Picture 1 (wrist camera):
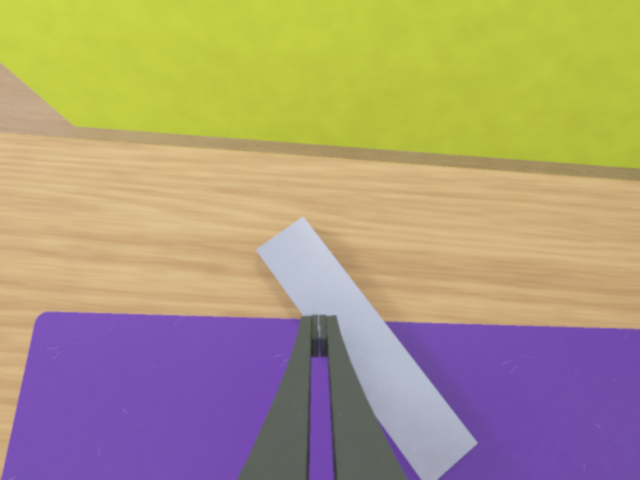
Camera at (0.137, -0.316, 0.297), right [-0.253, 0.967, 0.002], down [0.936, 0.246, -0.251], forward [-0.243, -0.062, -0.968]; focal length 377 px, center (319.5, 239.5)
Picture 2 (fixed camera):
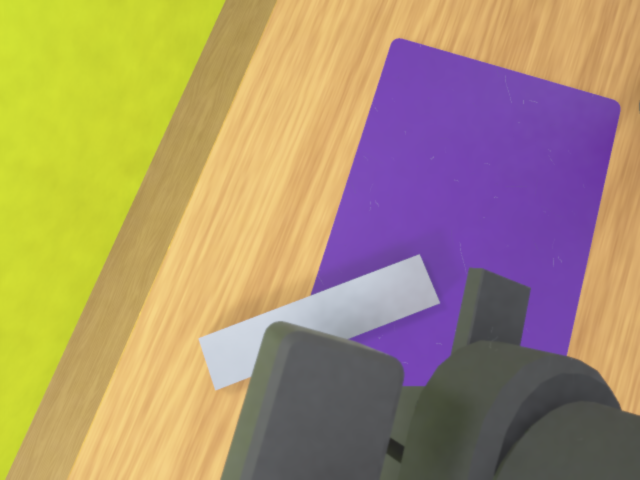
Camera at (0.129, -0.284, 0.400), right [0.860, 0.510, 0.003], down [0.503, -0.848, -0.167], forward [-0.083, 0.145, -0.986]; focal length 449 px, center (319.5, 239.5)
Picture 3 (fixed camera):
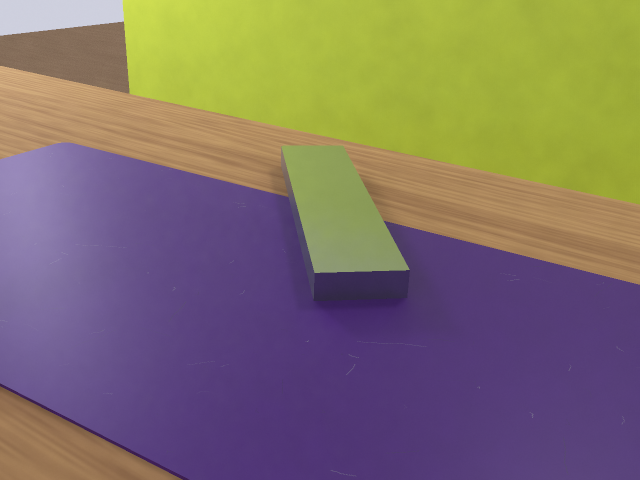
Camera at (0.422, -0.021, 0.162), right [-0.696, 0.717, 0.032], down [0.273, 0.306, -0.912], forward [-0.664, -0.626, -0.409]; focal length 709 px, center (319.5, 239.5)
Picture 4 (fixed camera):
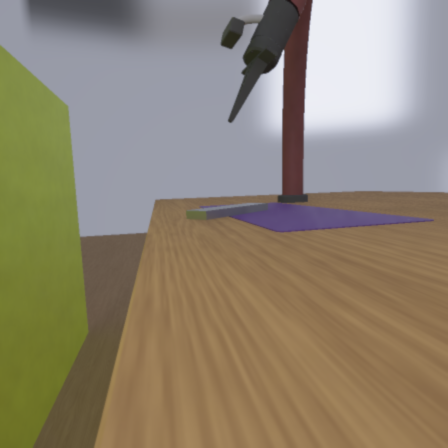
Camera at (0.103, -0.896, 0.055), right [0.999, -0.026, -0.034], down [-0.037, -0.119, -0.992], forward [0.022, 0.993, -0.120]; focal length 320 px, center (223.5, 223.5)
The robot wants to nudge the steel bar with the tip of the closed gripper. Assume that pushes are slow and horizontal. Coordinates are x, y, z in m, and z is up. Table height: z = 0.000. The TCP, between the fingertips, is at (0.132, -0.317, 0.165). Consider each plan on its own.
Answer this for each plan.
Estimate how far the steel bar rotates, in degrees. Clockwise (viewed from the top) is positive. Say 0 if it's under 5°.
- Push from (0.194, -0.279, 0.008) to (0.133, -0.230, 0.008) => -31
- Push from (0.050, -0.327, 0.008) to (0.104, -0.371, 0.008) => -27
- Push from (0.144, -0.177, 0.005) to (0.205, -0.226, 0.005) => 21
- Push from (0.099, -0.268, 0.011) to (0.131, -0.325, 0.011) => -28
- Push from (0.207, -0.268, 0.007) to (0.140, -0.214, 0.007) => -31
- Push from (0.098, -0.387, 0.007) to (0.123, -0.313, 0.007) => 10
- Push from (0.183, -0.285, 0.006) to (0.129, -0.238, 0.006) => -31
